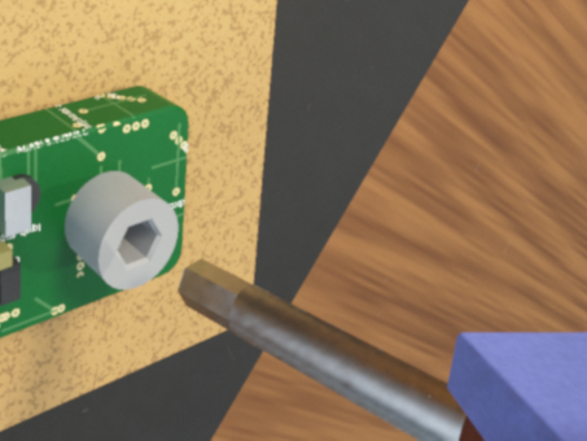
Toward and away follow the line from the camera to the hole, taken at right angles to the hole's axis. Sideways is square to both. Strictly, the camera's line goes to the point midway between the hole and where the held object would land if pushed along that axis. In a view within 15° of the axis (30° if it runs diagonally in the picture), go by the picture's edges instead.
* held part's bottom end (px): [191, 280]
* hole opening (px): [139, 244]
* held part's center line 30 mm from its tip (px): [377, 381]
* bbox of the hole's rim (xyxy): [120, 222, 157, 265]
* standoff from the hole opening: 10.8 mm
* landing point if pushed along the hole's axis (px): [148, 244]
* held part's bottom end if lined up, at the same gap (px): [181, 280]
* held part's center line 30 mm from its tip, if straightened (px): [352, 415]
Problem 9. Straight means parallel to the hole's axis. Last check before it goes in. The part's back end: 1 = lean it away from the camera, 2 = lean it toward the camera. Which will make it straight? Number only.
2
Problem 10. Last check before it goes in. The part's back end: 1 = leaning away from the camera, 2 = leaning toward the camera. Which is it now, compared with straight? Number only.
1
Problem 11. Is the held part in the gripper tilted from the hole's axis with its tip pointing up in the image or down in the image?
down
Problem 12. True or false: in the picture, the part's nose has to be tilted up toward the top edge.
True
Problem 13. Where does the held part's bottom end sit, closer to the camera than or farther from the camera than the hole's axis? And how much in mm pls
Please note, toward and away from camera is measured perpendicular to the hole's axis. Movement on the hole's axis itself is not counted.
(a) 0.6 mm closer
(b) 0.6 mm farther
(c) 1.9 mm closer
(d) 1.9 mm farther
d
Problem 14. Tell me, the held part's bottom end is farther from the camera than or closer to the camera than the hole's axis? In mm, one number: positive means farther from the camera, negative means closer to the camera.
1.9
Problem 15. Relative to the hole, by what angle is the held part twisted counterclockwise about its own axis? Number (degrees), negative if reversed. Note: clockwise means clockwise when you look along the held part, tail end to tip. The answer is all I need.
0
